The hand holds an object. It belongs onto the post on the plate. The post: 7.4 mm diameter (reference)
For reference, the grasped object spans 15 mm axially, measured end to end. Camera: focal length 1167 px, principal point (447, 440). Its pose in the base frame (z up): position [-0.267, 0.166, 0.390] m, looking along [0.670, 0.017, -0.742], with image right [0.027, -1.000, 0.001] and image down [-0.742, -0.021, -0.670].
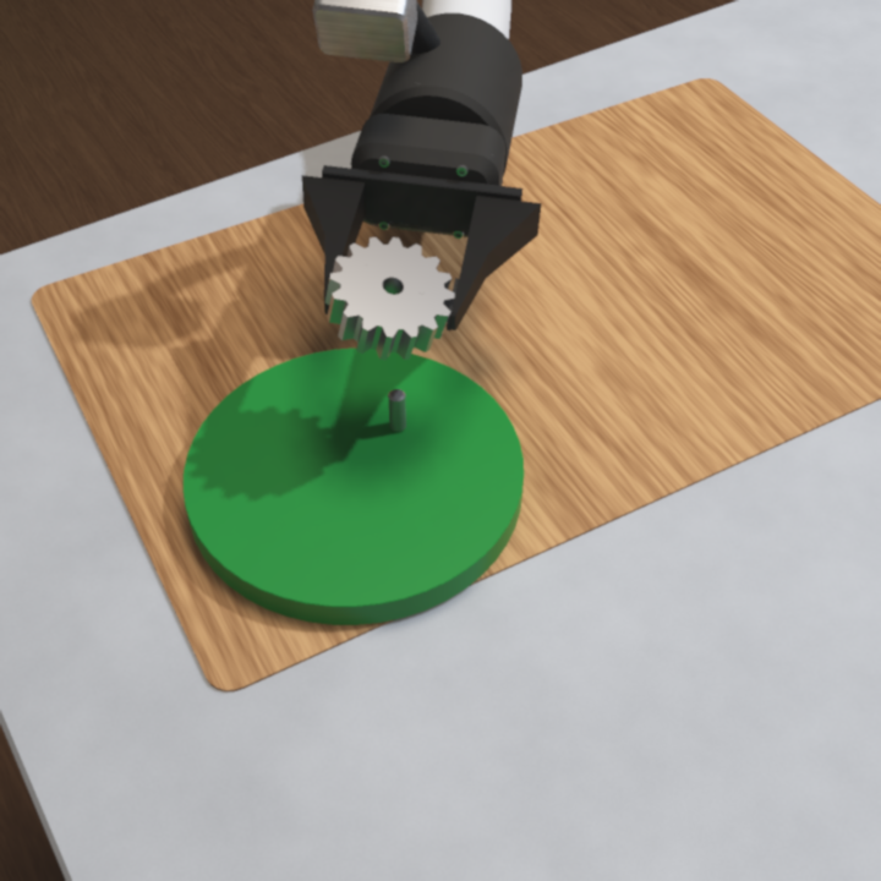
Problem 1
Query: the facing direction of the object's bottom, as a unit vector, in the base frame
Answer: [0.18, 0.22, -0.96]
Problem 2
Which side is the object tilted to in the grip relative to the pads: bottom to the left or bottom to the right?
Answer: Left
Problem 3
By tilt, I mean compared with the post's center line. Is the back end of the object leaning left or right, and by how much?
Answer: Right, 11°
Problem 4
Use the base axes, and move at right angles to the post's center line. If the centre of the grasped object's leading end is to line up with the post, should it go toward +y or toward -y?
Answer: -y
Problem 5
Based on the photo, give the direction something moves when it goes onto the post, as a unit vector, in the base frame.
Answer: [0.00, 0.00, -1.00]
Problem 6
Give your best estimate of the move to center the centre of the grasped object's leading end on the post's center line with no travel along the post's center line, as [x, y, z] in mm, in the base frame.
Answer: [-1.1, -2.7, 0.0]
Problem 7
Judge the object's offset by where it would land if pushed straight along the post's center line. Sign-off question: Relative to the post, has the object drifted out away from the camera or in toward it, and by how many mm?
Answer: Out away from the camera, 1.4 mm
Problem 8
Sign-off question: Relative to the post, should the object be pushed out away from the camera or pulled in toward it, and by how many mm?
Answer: In toward the camera, 1.4 mm
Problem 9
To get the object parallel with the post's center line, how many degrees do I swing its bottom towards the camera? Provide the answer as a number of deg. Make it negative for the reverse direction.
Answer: 12
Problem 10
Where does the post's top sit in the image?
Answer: (396, 393)
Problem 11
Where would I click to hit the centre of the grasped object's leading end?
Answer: (386, 309)
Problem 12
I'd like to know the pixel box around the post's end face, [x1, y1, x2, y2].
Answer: [390, 389, 402, 398]
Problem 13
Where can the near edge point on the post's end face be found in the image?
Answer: (396, 398)
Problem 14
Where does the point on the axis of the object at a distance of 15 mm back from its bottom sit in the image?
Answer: (392, 286)
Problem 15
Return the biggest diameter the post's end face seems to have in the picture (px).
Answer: 13 px
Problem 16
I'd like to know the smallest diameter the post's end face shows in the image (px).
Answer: 9 px
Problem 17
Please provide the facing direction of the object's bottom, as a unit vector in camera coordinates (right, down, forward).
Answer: [-0.21, 0.51, 0.84]
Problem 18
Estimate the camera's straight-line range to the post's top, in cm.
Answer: 49.9 cm
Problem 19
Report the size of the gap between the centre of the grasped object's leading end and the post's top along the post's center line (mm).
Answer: 46.4 mm
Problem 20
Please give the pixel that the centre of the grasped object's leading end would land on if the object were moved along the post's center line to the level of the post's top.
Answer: (390, 391)
